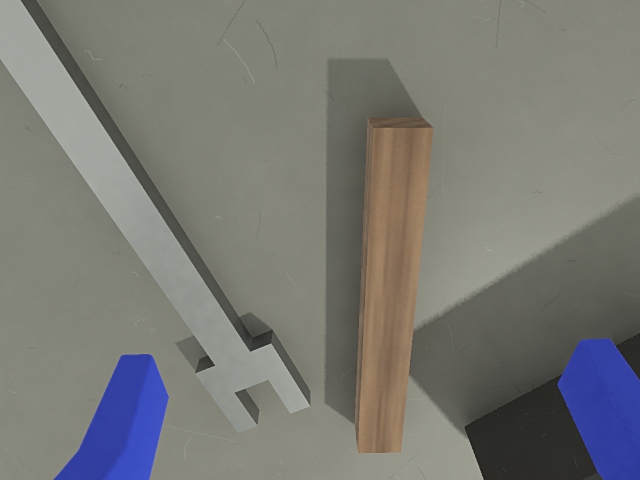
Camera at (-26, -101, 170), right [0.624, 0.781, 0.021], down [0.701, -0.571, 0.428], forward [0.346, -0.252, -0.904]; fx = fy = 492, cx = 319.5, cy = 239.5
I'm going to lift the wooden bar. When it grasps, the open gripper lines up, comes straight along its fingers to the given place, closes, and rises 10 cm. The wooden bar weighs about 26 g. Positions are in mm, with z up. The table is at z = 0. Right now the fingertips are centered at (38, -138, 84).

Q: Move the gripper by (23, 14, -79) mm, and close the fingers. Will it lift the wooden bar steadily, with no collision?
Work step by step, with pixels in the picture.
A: Open fingertips: (289, 252) and (530, 244)
Their height above the table: 6 mm
Way in: clear.
The fingers overlap it by 13 mm from their tips.
Width at the pads: 20 mm
Once gripped, the pads press on it head-on.
Weight: about 26 g
Center of mass: (386, 305)
The pads can hold that.
Answer: Yes

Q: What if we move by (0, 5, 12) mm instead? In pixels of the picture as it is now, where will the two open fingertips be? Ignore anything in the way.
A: (163, 405) and (619, 390)
